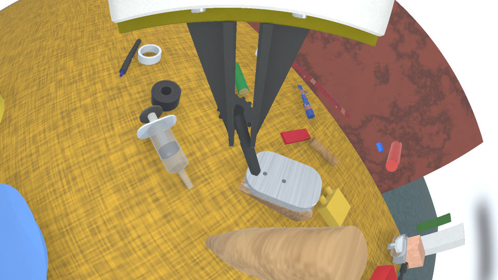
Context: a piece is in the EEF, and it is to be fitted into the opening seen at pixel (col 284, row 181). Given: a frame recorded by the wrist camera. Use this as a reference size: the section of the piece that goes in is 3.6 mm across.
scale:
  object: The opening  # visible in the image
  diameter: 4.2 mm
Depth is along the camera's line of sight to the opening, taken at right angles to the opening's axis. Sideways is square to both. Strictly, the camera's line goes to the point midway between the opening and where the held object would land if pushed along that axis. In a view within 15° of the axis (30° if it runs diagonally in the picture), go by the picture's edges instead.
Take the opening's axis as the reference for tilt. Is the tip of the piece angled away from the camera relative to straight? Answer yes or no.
yes

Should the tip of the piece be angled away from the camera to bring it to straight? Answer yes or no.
no

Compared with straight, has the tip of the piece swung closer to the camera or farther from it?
farther

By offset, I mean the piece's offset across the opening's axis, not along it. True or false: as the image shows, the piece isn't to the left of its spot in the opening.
False

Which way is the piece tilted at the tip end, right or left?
Right

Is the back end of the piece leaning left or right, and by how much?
Left, 14°
